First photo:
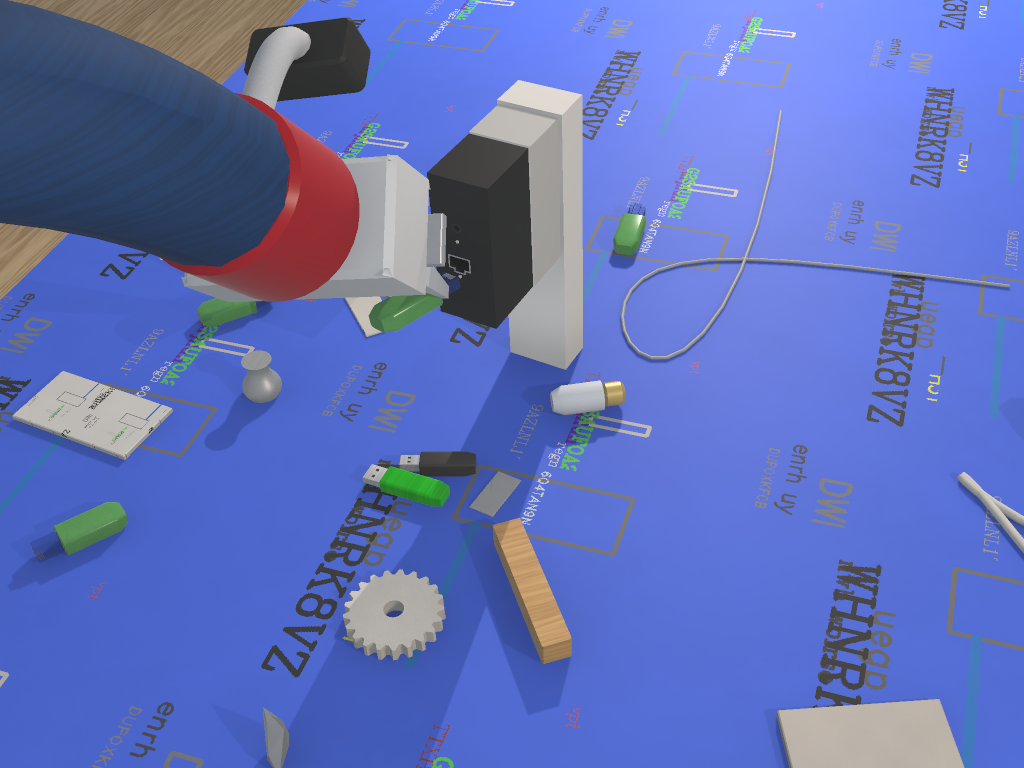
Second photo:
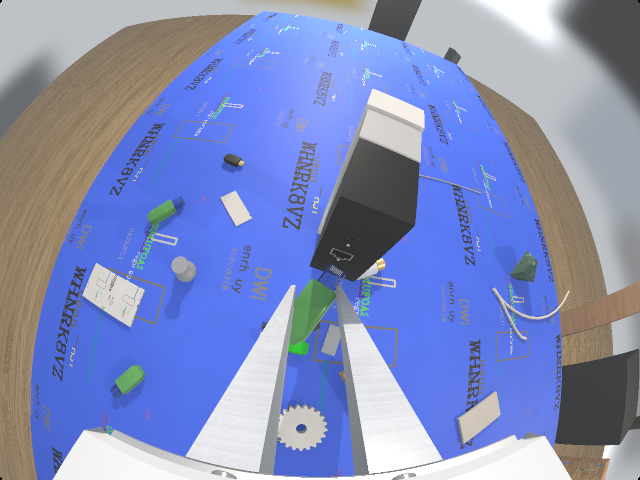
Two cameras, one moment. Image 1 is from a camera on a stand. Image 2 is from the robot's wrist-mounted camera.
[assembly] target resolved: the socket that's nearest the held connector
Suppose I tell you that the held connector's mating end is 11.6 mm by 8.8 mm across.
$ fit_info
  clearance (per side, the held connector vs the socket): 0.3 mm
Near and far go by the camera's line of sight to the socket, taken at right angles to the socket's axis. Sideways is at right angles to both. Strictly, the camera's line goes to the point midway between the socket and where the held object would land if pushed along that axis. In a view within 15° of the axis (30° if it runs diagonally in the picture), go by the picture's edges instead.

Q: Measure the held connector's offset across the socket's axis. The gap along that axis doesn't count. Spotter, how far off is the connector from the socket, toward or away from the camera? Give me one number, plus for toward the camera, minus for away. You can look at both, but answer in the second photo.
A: -4 mm
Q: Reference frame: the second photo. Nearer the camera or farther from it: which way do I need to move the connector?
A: Nearer the camera.
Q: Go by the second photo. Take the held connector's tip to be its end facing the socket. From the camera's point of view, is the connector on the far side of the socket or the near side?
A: The far side
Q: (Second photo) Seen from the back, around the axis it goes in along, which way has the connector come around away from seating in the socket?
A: Counterclockwise
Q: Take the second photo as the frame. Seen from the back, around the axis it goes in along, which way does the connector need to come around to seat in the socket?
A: Clockwise
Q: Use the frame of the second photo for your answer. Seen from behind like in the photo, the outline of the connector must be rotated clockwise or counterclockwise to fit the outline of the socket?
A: clockwise
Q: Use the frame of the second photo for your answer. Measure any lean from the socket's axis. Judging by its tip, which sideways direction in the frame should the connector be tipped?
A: Left
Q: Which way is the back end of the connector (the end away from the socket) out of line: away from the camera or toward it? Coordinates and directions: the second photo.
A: Toward it
